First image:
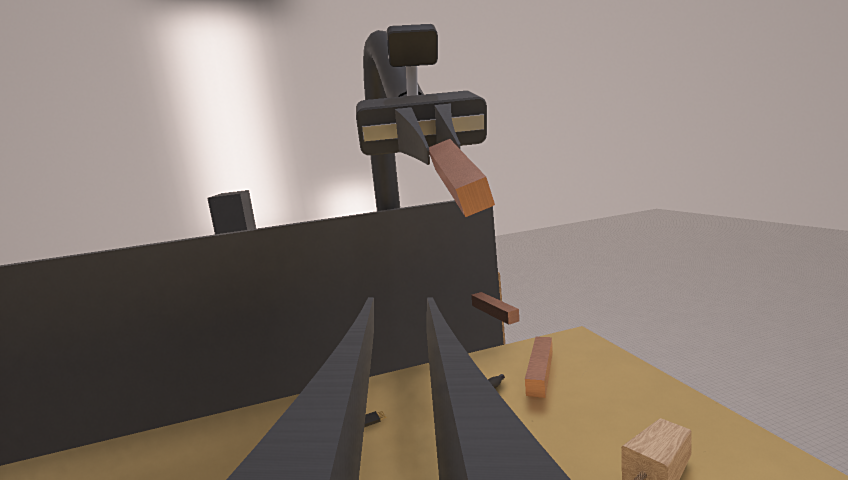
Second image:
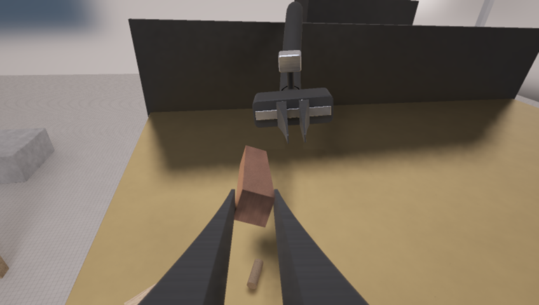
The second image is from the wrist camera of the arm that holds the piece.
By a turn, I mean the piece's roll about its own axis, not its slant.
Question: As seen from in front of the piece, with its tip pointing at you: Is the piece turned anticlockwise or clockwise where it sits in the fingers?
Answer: Anticlockwise
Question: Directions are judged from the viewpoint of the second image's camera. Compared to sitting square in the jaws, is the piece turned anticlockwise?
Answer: No
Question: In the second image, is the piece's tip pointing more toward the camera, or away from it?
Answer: Away
